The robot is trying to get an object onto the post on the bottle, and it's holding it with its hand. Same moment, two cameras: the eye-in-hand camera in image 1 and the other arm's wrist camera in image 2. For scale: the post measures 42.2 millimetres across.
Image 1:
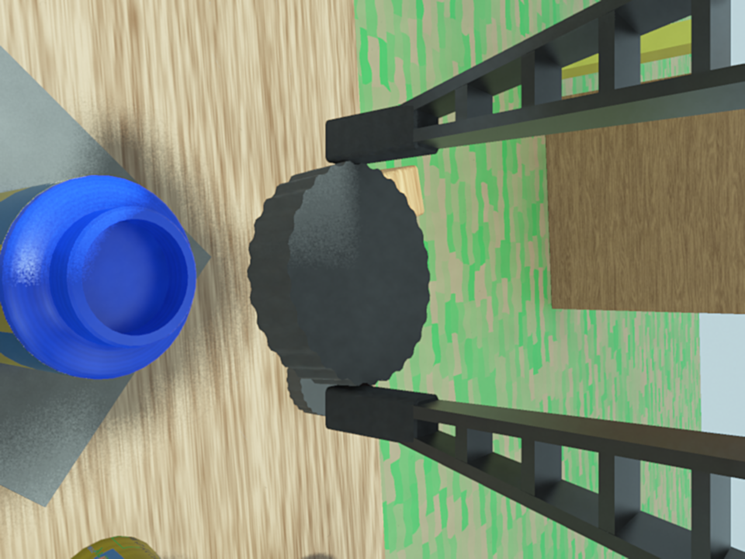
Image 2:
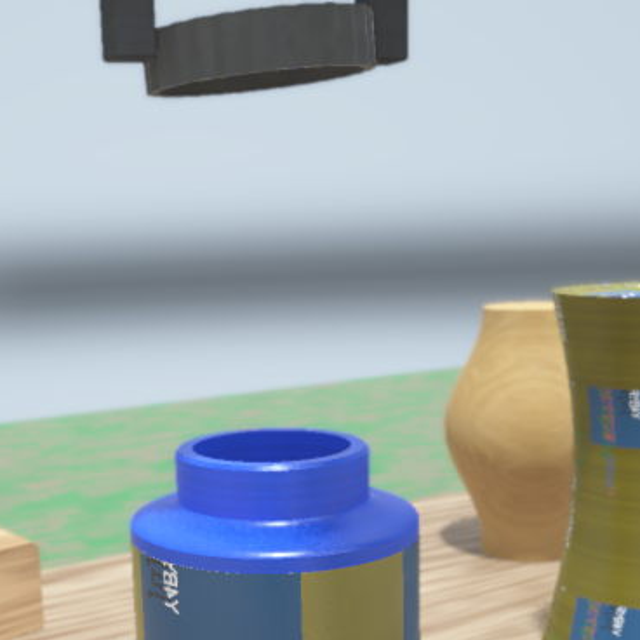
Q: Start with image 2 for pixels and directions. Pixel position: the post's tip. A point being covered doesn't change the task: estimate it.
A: (271, 445)
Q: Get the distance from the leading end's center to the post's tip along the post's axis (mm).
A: 76.4
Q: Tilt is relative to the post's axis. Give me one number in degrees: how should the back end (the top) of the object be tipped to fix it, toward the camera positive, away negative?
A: -2°
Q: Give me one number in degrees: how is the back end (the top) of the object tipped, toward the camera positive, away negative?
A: +2°
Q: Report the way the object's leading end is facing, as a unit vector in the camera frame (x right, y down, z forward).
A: [0.11, 0.97, 0.20]
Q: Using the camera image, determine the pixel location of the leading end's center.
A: (260, 82)
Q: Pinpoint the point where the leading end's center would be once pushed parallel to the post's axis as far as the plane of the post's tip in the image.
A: (271, 445)
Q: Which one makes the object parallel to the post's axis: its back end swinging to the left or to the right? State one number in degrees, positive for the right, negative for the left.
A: 4
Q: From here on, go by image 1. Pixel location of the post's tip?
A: (138, 277)
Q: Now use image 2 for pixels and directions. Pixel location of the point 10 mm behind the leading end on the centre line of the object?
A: (255, 31)
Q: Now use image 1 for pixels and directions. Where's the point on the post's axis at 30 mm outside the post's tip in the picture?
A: (201, 277)
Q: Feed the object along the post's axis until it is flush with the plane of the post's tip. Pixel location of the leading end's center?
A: (138, 277)
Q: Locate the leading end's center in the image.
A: (329, 276)
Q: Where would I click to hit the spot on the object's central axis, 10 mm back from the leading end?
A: (364, 273)
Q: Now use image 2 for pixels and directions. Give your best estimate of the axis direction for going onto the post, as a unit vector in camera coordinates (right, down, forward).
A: [0.04, 0.98, 0.17]
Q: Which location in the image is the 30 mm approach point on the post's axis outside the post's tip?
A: (267, 307)
